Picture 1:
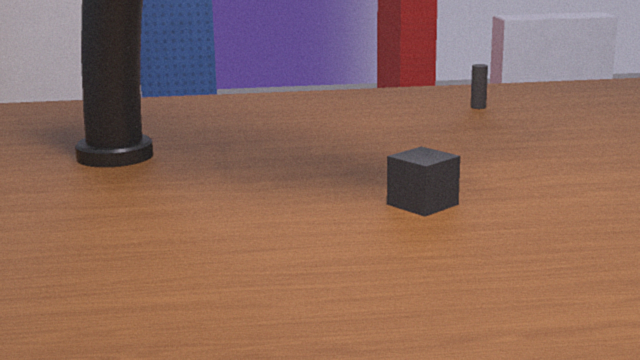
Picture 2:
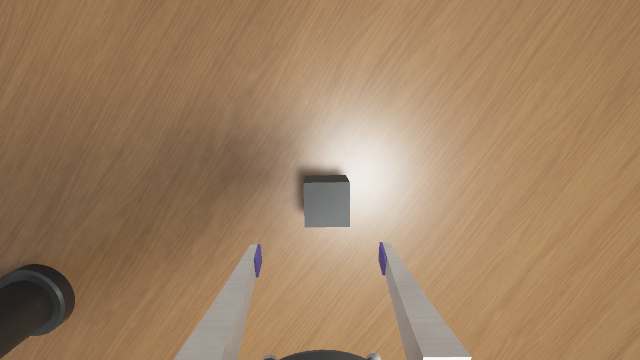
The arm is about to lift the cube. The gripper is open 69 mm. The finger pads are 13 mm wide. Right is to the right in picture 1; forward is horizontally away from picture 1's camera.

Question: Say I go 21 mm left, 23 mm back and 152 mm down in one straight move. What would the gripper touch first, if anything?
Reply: Nothing
